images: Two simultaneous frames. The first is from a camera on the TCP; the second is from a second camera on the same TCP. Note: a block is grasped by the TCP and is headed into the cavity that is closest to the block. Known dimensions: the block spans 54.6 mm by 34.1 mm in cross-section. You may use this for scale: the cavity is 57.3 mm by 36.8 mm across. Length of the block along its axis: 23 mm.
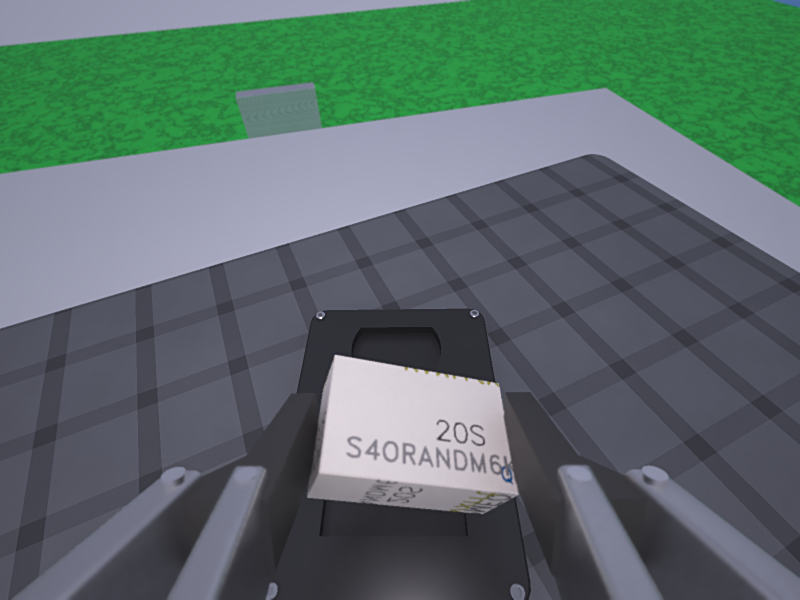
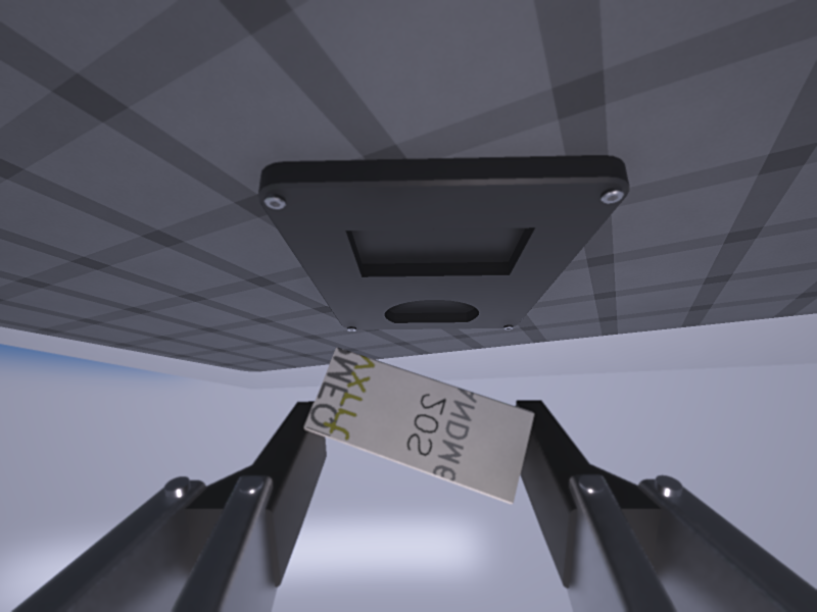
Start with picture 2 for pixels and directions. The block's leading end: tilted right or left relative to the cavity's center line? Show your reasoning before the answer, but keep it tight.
Leading end at [430, 387]
20 mm back along its center line: [409, 453]
If it were straight, that would be at [432, 457]
The difference has a component of 22.4 px left
At about 3.47 px/mm, that's 22.4 / 3.47 = 6.5 mm
Its tail end leans asin(6.5 / 20) = 19° that way, so its leading end points right
Answer: right
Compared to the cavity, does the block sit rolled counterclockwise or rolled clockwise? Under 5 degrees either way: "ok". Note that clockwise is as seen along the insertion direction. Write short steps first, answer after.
Across its leading end, its midline runs from [348, 359] to [517, 416]
Matched to the cavity, that would run from [348, 359] to [517, 416]
So it's rolled about 0°
Answer: ok
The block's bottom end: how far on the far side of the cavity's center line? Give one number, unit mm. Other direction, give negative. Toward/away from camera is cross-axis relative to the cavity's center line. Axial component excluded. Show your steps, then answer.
Picture 2: leading end at [430, 387], cavity at [437, 255]
Picture 1: leading end at [399, 449], cavity at [394, 485]
Let g be the gap along the axis, d the offset away from picture 2's camera, and s the offset to the right in picture 2
s ≈ -3.3 mm
In picture 2 it looks 39.6 mm out along the axis: 0.9 g + 0.43 d + 0.01 s = 39.6
In picture 1 it looks 10.5 mm out along the axis: 0.29 g + 0.95 d + 0.09 s = 10.5
Solving: g = 45.2 mm, d = -2.4 mm
Answer: -2.4
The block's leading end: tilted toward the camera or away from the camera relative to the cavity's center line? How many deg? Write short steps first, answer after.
If it were straight, the block would be seen about 83° from end-on
It's seen about 82° from end-on
Its tail end leans 83 - 82 = 1° toward the camera, so its leading end points away from the camera
Answer: away, 1 degree
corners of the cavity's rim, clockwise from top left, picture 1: [330, 442], [459, 441], [468, 536], [319, 536]
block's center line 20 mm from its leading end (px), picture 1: [419, 424]
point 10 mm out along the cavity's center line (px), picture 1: [393, 477]
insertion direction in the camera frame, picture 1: [0.02, 0.67, 0.74]
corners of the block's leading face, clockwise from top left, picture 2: [338, 347], [532, 411], [506, 419], [356, 369]
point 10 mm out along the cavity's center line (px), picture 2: [438, 282]
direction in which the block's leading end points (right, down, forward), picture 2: [0.32, -0.90, 0.30]
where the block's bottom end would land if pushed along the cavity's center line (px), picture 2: [427, 252]
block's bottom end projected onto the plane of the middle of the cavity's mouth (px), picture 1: [402, 491]
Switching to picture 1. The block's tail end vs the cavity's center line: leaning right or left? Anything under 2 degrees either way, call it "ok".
right
